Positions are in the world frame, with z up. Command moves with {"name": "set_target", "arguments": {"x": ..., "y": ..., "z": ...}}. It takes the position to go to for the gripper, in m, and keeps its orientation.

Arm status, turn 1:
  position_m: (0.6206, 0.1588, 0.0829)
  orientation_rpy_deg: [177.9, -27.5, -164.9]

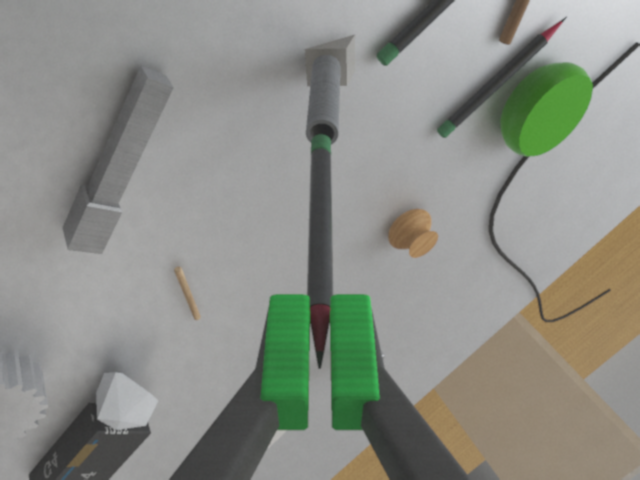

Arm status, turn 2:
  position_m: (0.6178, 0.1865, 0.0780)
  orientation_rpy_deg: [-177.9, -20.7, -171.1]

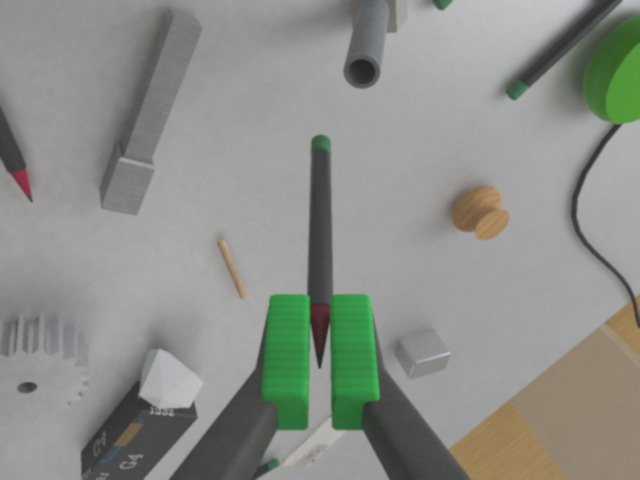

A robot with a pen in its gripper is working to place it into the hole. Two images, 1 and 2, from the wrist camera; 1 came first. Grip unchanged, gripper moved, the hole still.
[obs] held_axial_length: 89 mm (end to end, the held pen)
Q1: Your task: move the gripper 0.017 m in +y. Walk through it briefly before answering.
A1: Now at (0.6178, 0.1865, 0.0780)
Move by (0.0000, 0.0170, 0.0000)
x: 0.6178 + 0.0000 = 0.6178
y: 0.1865 + 0.0170 = 0.2035
z: 0.0780 + 0.0000 = 0.0780
Answer: {"name": "set_target", "arguments": {"x": 0.6178, "y": 0.2035, "z": 0.0780}}
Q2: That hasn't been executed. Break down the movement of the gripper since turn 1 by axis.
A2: (-0.0028, 0.0277, -0.0049)
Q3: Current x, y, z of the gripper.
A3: (0.6178, 0.1865, 0.0780)
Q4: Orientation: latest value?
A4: [-177.9, -20.7, -171.1]
